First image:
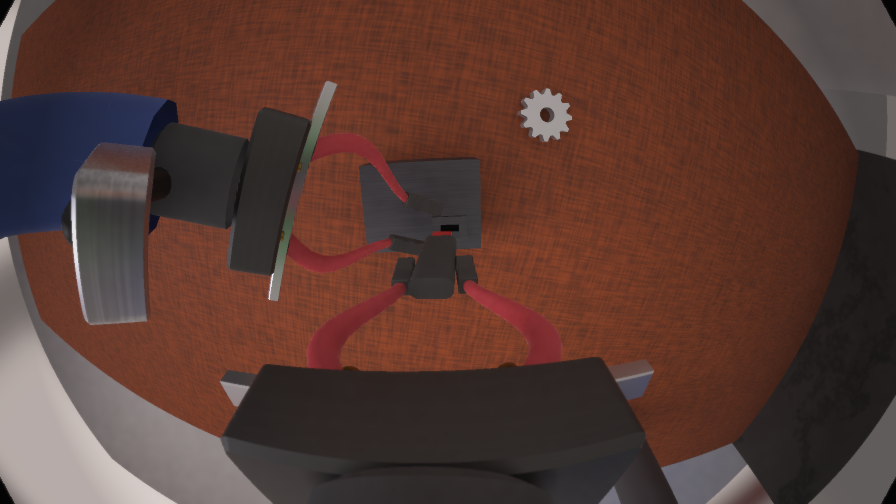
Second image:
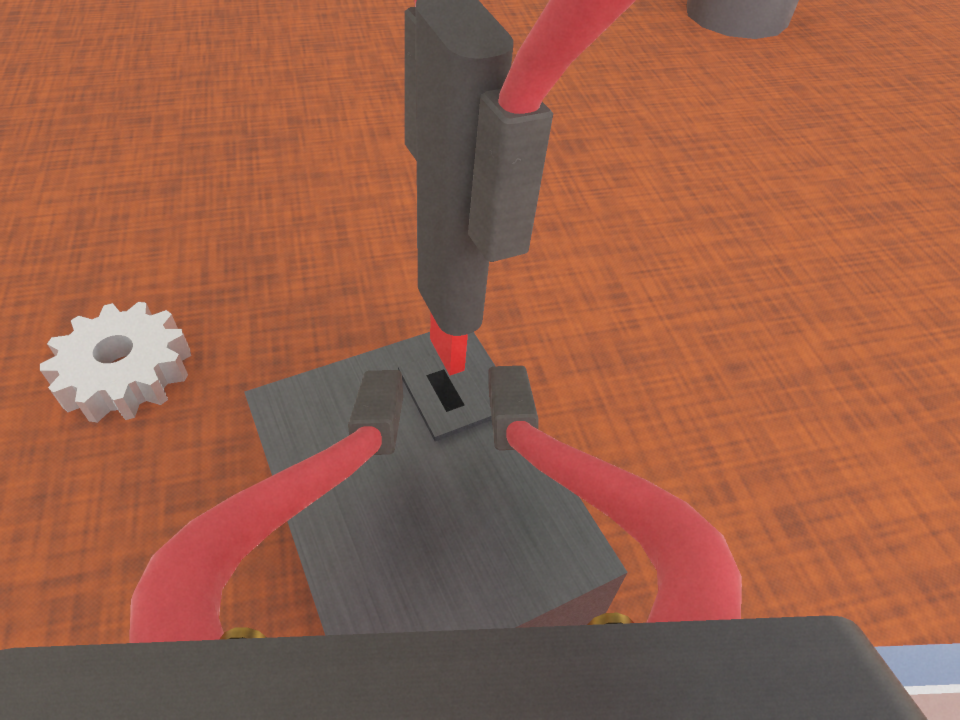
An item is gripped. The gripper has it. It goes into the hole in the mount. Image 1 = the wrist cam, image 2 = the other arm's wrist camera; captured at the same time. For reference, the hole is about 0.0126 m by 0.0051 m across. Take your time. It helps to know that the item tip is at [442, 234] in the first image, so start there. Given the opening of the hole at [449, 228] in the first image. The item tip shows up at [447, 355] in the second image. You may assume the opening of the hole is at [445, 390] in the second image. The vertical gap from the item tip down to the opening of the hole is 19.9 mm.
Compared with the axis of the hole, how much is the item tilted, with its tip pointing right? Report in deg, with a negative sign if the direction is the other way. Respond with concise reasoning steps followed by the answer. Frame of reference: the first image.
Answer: Tip at [442, 234]
50 mm back along its center line: [436, 264]
If it were straight, that would be at [442, 265]
The difference has a component of 6.9 px left
At about 2.18 px/mm, that's 6.9 / 2.18 = 3.2 mm
Its tail end leans asin(3.2 / 50) = 4° that way, so its tip points right
Answer: 4
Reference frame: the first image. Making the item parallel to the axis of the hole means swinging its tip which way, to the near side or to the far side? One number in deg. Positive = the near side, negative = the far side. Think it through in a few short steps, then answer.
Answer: If it were straight, the item would be seen about 17° from end-on
It's seen about 17° from end-on
Its tail end leans 17 - 17 = 0°
Answer: 0
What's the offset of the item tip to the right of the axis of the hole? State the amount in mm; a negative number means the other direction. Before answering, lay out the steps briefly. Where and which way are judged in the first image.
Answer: Tip at [442, 234], hole at [449, 228]
Gap along the axis ≈ 19.9 mm
Pushed straight in, it lands at [442, 225]
Its miss has a component of 7.5 px left
Scale that way ≈ 1.49 px/mm
Offset = 7.5 / 1.49 = 5.0 mm
Answer: -5.0
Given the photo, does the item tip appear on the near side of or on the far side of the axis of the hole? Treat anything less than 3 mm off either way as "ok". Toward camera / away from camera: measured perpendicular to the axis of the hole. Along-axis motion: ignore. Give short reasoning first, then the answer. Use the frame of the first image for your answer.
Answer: The first image: tip at [442, 234], hole at [449, 228]
The second image: tip at [447, 355], hole at [445, 390]
Let g be the gap along the axis, d the offset away from the first image's camera, and s the offset to the right in the first image
s ≈ -5.0 mm
In the first image it looks 3.1 mm out along the axis: 0.27 g + 0.96 d + 0.04 s = 3.1
In the second image it looks 7.7 mm out along the axis: 0.61 g + 0.35 d + 0.71 s = 7.7
Solving: g = 19.6 mm, d = -2.1 mm
Answer: ok
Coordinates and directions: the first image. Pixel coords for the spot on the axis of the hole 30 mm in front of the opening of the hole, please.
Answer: [451, 242]
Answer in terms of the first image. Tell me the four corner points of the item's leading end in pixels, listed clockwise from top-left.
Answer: [433, 231], [450, 231], [450, 236], [433, 236]
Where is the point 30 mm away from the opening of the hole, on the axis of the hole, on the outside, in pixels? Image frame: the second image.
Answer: [446, 306]
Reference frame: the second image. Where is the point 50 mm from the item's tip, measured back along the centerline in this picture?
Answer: [456, 173]
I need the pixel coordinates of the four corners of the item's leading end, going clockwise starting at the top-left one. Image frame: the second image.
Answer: [430, 340], [444, 336], [463, 370], [449, 375]
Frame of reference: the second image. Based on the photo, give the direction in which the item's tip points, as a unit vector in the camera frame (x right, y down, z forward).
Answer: [-0.06, 0.59, 0.80]
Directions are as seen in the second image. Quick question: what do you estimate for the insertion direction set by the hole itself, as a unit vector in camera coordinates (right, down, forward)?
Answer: [-0.04, 0.64, 0.77]
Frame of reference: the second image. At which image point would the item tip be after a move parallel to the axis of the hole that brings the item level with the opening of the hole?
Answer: [446, 407]
